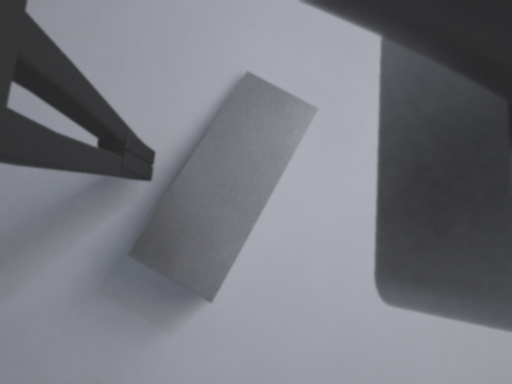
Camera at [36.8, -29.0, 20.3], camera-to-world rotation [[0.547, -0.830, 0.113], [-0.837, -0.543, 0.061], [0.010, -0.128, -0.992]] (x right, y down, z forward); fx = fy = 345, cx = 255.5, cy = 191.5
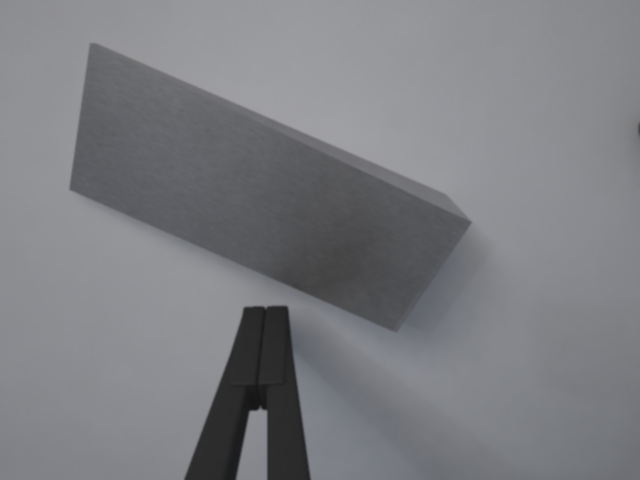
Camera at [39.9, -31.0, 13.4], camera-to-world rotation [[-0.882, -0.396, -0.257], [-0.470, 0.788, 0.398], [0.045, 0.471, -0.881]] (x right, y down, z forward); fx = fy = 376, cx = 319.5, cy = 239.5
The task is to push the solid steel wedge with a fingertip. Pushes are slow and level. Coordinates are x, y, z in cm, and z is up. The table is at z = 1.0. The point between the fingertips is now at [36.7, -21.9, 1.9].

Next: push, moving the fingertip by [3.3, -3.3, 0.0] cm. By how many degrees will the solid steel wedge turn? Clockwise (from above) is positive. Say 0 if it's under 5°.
22
